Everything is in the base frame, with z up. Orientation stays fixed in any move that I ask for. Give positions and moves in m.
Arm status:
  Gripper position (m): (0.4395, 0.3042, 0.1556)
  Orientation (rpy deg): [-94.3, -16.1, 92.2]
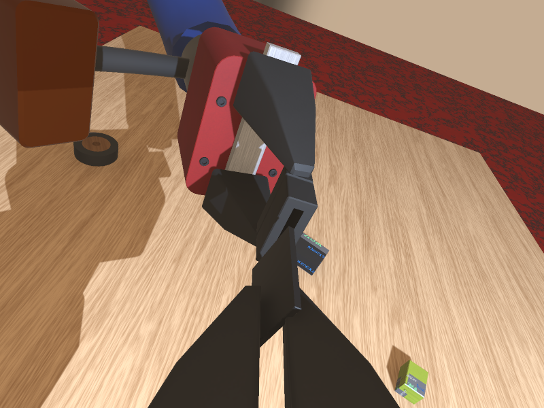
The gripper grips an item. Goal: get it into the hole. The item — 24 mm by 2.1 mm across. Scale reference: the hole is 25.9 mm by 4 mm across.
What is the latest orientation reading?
[-94.3, -16.1, 92.2]

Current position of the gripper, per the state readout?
(0.4395, 0.3042, 0.1556)
